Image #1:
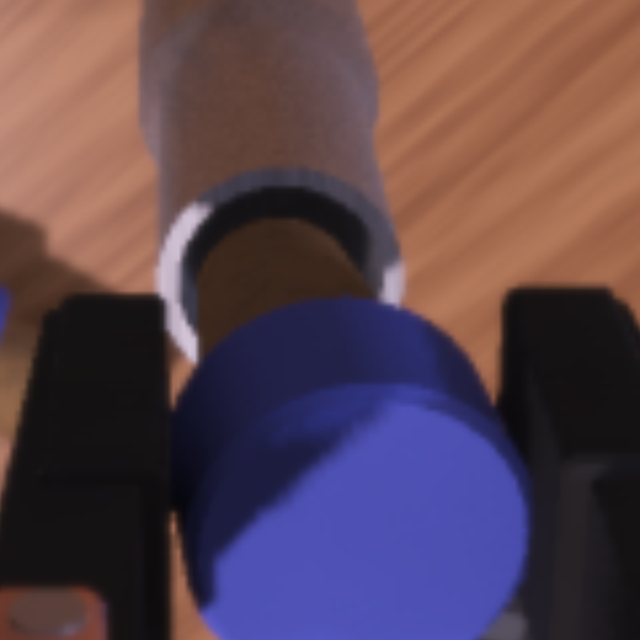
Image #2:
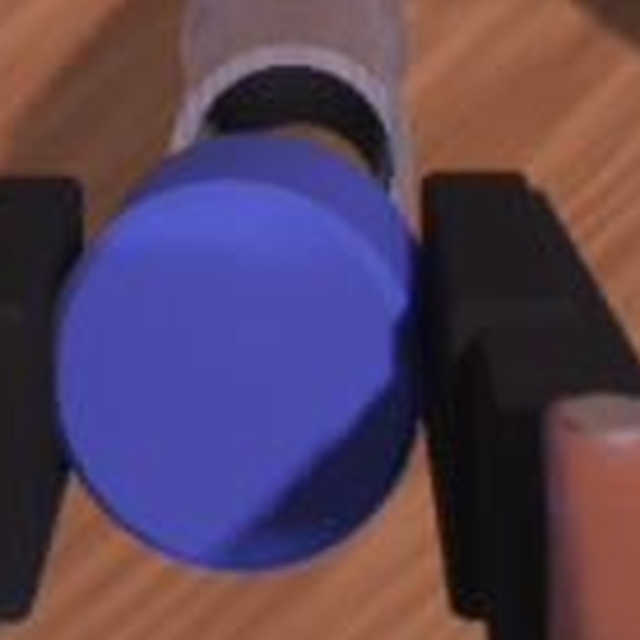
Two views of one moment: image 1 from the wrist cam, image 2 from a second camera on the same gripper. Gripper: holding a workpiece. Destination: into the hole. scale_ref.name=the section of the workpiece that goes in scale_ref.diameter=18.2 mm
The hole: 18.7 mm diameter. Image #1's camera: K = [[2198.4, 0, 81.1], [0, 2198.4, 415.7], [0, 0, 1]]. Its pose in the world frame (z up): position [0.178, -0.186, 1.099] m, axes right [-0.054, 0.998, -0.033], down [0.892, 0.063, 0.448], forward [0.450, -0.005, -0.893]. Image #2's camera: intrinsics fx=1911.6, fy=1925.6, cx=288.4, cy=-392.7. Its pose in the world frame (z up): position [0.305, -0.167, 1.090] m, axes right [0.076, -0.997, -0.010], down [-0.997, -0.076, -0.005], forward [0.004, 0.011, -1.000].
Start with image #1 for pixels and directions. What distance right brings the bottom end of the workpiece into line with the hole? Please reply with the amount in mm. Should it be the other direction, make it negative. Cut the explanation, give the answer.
0.6
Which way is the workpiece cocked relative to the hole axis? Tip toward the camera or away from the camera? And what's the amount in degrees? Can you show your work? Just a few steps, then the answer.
Tip at (274,290)
30 mm back along its center line: (331,458)
If it were straight, that would be at (292,447)
The difference has a component of 16.0 px away from the camera
At about 11.66 px/mm, that's 16.0 / 11.66 = 1.4 mm
Its back end leans asin(1.4 / 30) = 3° that way, so its tip points toward the camera
So: toward, 3°
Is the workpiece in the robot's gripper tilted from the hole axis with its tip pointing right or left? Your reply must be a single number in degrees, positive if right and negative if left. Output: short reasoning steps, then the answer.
Tip at (274,290)
30 mm back along its center line: (331,458)
If it were straight, that would be at (292,447)
The difference has a component of 38.1 px right
At about 13.25 px/mm, that's 38.1 / 13.25 = 2.9 mm
Its back end leans asin(2.9 / 30) = 6° that way, so its tip points left
So: -6
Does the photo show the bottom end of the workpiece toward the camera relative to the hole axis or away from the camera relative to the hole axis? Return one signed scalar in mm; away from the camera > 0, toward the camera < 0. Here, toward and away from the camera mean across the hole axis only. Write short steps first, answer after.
Image #1: tip at (274,290), hole at (280,282)
Image #2: tip at (299,203), hole at (291,167)
Let g be the gap along the axis, d the offset away from image #1's camera, and s the offset to the right in image #1
s ≈ -0.6 mm
In image #1 it looks 0.6 mm out along the axis: 0.4 g + 0.92 d = 0.6
In image #2 it looks 3.0 mm out along the axis: 0.27 g - 0.95 d + 0.15 s = 3.0
Solving: g = 5.4 mm, d = -1.7 mm
So: -1.7
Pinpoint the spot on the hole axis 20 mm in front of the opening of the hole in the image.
(291,378)
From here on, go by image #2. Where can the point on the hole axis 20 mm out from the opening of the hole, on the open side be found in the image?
(288,238)
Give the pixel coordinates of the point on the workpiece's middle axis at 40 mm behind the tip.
(237,364)
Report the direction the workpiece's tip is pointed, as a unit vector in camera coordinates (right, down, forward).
[0.11, 0.04, 0.99]
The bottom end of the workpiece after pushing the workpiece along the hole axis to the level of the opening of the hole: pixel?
(300,185)
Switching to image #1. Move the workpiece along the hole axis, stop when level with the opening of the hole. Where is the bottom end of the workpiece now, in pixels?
(271,266)
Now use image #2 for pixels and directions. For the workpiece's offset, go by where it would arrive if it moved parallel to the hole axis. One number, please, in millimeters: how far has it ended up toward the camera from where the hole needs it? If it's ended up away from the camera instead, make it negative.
-1.6 mm
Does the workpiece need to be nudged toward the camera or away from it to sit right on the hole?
Toward it
